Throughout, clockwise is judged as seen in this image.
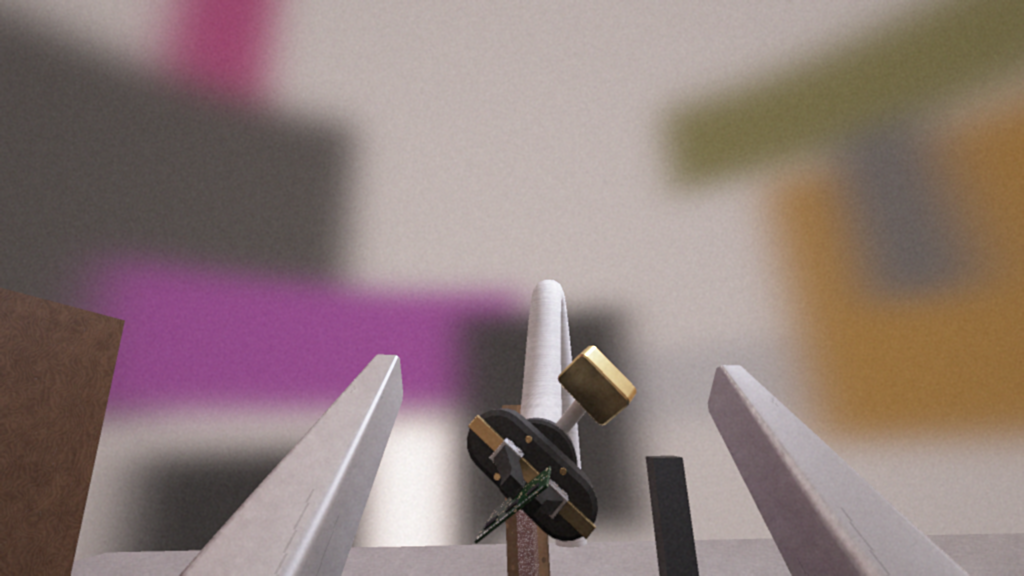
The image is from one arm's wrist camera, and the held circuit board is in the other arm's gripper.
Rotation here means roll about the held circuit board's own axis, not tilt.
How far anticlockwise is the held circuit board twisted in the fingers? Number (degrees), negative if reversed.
-12

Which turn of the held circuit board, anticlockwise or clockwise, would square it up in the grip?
Anticlockwise
